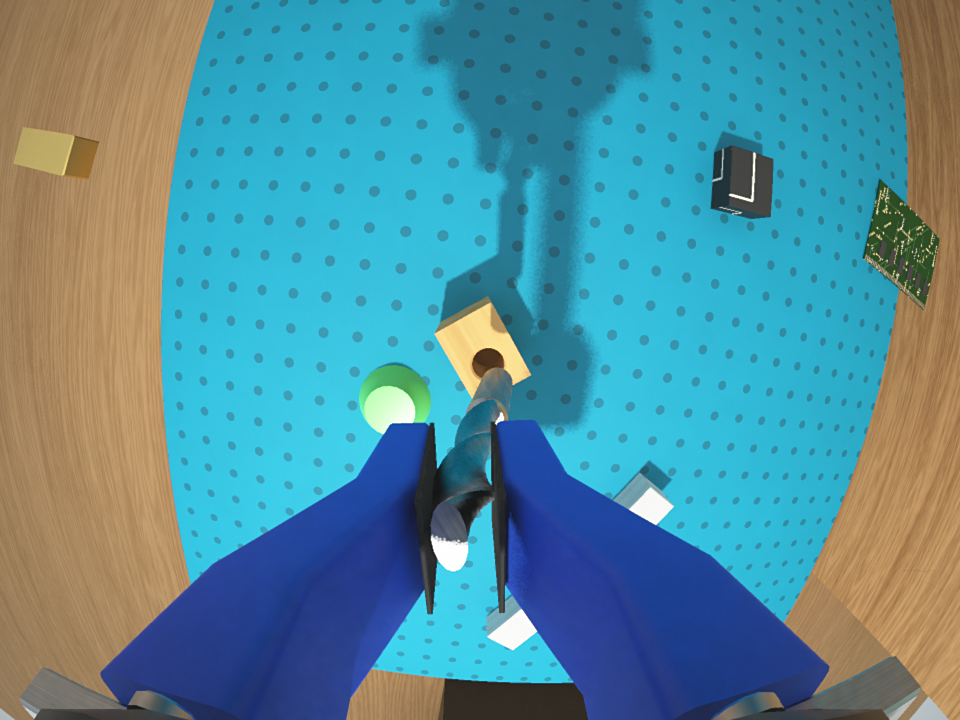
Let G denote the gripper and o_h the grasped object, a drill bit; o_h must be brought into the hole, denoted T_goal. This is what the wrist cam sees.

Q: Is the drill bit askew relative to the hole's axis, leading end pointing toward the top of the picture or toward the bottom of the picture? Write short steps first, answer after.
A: Leading end at (497, 382)
50 mm back along its center line: (486, 417)
If it were straight, that would be at (507, 428)
The difference has a component of 10.7 px toward the top of the picture
At about 3.34 px/mm, that's 10.7 / 3.34 = 3.2 mm
Its back end leans asin(3.2 / 50) = 4° that way, so its leading end points toward the bottom of the picture
So: down
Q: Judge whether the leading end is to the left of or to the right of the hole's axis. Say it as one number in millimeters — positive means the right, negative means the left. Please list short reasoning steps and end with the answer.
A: Leading end at (497, 382), hole at (488, 364)
Gap along the axis ≈ 33.6 mm
Pushed straight in, it lands at (493, 363)
Its miss has a component of 4.5 px to the right
Scale that way ≈ 2.18 px/mm
Offset = 4.5 / 2.18 = 2.1 mm
So: 2.1
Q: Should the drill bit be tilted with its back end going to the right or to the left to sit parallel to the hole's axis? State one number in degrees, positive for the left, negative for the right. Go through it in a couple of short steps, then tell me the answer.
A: Leading end at (497, 382)
50 mm back along its center line: (486, 417)
If it were straight, that would be at (507, 428)
The difference has a component of 21.1 px to the left
At about 3.56 px/mm, that's 21.1 / 3.56 = 5.9 mm
Its back end leans asin(5.9 / 50) = 7° that way, so its leading end points to the right
So: -7
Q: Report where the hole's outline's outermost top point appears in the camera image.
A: (488, 348)
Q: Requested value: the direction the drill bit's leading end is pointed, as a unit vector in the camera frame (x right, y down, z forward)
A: [0.10, -0.15, 0.98]
